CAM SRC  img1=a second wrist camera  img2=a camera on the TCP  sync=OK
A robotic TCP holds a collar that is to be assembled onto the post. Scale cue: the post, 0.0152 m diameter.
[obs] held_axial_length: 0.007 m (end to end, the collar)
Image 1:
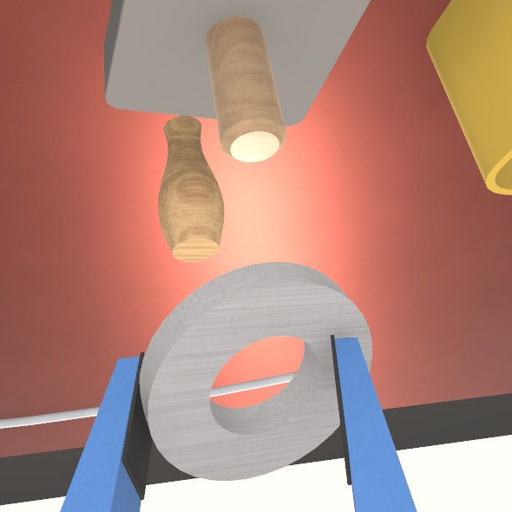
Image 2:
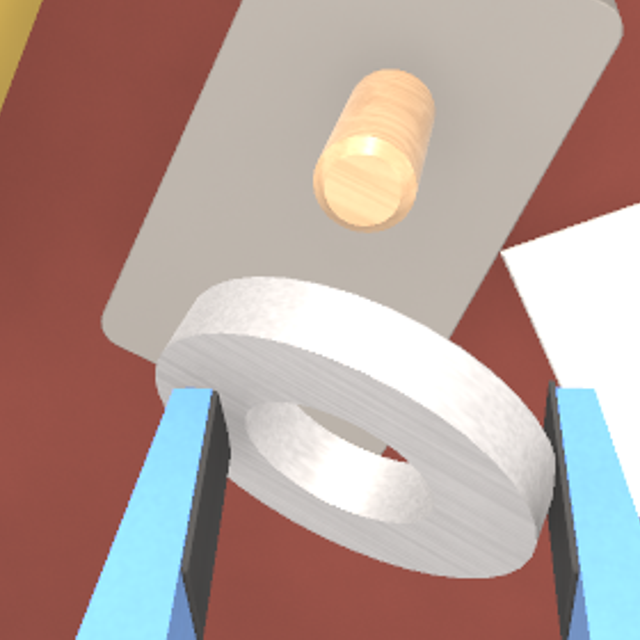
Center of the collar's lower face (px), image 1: (252, 361)
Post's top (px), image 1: (254, 147)
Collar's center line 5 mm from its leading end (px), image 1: (263, 379)
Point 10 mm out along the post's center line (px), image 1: (261, 183)
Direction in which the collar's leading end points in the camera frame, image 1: [-0.36, -0.38, 0.85]
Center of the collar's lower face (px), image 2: (366, 406)
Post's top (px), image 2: (362, 190)
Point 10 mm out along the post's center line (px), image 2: (352, 219)
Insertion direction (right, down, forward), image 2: [0.10, -0.30, 0.95]
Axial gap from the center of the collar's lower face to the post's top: 49 mm
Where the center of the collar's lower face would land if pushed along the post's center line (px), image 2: (413, 210)
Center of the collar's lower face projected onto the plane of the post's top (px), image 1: (220, 146)
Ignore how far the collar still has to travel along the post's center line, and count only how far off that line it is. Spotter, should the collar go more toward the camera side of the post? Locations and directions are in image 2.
Yes
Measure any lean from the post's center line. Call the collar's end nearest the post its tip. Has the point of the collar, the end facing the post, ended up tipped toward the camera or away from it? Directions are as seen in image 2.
Toward the camera
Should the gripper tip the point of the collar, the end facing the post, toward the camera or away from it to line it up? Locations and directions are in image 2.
Away from it
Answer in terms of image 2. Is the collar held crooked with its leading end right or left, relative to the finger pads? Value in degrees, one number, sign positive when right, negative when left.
23
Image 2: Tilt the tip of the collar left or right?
Left
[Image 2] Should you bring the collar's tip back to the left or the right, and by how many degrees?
The left, 10°
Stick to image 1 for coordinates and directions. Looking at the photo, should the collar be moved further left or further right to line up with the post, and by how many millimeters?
Further right, 7 mm
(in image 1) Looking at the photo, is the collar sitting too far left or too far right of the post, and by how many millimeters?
Too far left, 7 mm
